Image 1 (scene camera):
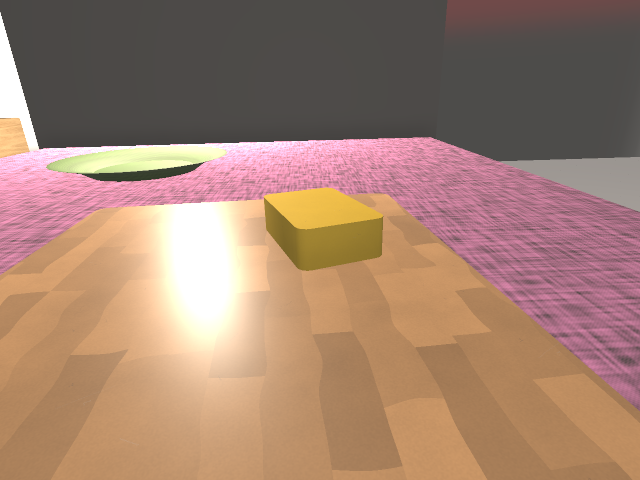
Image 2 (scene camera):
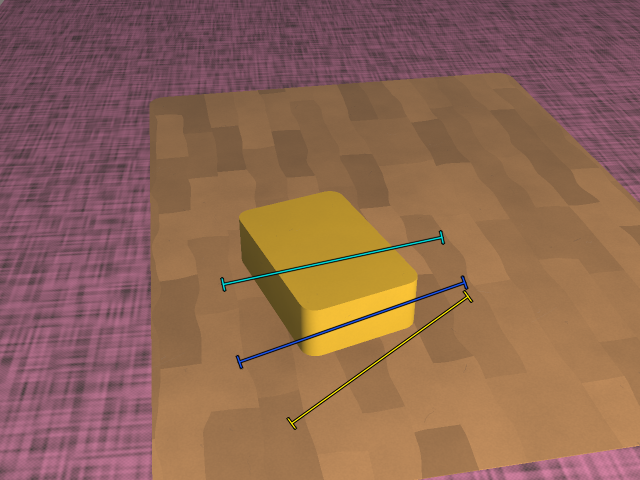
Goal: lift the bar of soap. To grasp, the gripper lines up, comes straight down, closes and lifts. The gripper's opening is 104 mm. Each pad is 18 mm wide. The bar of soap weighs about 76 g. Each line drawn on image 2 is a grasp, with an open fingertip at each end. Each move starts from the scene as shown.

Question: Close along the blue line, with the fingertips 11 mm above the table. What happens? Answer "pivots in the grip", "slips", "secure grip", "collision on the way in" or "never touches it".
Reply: secure grip

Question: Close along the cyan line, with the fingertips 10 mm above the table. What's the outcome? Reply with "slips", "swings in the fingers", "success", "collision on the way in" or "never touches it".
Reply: success
